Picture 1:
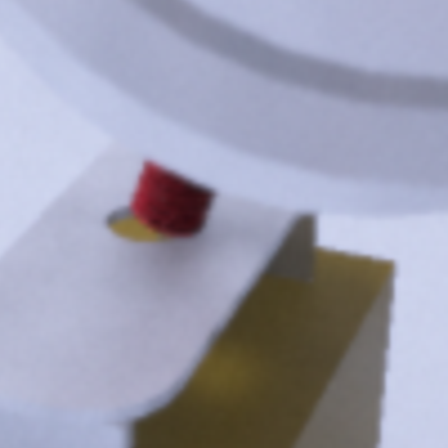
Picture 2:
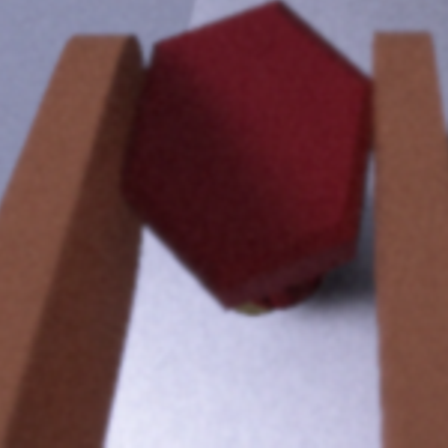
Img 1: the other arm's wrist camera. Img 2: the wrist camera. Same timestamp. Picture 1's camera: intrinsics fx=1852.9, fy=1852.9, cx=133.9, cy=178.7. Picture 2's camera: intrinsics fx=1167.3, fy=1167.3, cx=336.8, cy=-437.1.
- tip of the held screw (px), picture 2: (278, 248)
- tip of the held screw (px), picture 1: (166, 216)
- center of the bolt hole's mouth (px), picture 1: (148, 222)
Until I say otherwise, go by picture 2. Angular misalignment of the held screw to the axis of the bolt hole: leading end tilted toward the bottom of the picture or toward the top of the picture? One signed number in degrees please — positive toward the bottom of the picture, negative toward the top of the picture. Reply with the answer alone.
-4
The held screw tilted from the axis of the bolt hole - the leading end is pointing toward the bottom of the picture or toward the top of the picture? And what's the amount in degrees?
up, 4°
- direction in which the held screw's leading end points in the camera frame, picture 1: [-0.29, 0.81, 0.50]
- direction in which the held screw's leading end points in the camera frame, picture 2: [0.01, 0.64, 0.77]
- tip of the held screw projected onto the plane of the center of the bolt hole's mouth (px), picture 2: (283, 252)
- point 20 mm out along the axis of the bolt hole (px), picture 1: (151, 100)
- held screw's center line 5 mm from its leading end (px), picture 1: (176, 189)
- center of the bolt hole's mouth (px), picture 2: (259, 248)
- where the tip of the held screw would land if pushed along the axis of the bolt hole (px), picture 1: (166, 226)
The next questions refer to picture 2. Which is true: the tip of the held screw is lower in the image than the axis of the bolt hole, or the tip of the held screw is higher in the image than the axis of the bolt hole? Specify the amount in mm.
lower, 0.6 mm
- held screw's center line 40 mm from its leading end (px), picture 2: (255, 154)
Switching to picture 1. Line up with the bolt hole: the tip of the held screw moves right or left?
left
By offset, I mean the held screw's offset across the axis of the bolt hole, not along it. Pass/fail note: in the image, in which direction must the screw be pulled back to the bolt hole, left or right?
Left
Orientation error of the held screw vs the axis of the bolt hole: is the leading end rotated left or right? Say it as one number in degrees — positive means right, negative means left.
-16
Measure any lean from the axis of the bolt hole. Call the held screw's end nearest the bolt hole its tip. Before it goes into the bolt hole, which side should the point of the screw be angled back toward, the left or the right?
It should be angled back toward the right.
